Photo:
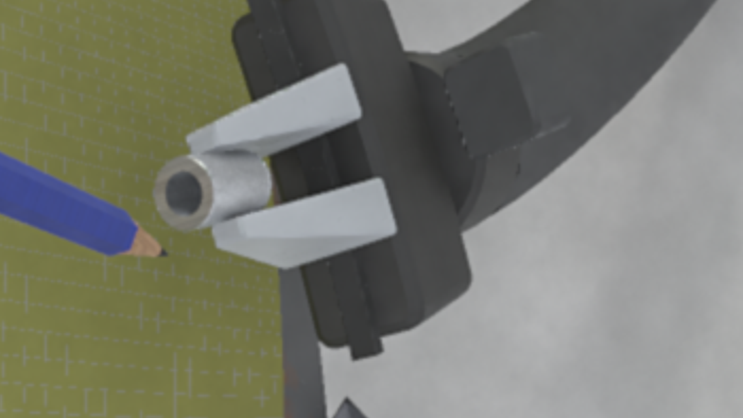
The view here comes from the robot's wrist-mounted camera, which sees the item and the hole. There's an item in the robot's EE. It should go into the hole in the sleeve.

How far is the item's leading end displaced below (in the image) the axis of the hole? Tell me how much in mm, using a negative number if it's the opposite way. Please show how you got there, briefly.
Leading end at (166, 254), hole at (183, 193)
Gap along the axis ≈ 8.9 mm
Pushed straight in, it lands at (186, 249)
Its miss has a component of 55.1 px down in the image
Scale that way ≈ 4.22 px/mm
Offset = 55.1 / 4.22 = 13.1 mm
Answer: 13.1

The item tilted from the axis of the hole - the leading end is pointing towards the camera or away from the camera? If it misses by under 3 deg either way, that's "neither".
Away

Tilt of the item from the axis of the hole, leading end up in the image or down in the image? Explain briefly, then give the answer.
Leading end at (166, 254)
50 mm back along its center line: (49, 204)
If it were straight, that would be at (23, 287)
The difference has a component of 77.3 px up in the image
At about 5.2 px/mm, that's 77.3 / 5.2 = 14.9 mm
Its rear end leans asin(14.9 / 50) = 17° that way, so its leading end points down in the image
Answer: Down
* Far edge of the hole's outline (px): (165, 198)
